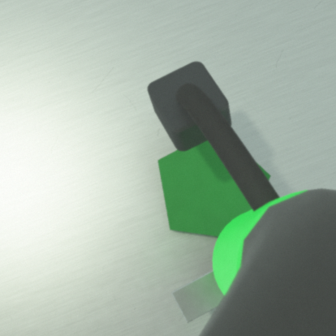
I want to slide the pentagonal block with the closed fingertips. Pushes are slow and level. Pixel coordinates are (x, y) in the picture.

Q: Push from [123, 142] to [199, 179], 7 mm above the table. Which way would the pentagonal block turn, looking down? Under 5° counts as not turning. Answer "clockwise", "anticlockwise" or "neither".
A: neither
